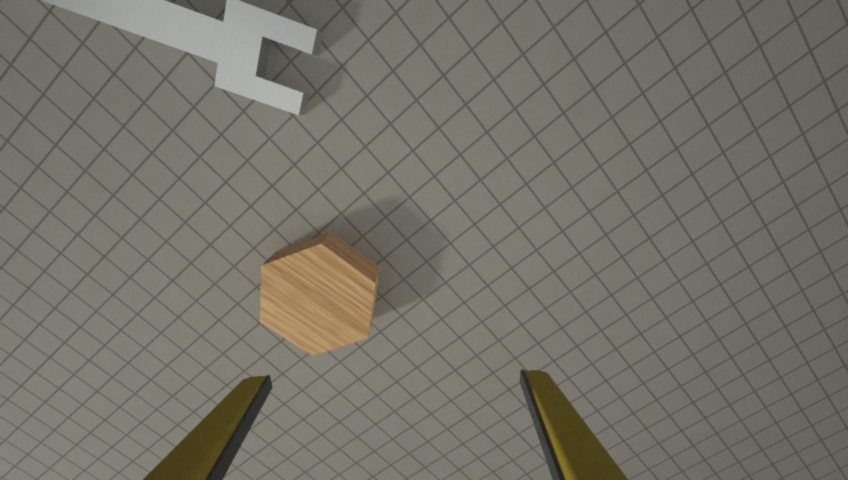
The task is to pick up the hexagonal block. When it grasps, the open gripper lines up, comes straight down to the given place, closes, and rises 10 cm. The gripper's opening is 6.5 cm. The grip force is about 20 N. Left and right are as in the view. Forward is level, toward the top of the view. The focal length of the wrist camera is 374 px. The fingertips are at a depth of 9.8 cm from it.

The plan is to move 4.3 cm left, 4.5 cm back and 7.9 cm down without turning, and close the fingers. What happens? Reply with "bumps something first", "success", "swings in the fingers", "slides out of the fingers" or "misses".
slides out of the fingers

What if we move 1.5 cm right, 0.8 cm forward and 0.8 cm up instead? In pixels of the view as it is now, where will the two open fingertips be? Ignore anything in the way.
[320, 377] and [596, 371]

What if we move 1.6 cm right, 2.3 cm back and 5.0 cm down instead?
[366, 342] and [525, 338]

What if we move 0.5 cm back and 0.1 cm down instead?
[275, 395] and [517, 390]

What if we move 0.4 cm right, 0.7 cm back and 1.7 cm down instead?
[308, 361] and [517, 356]
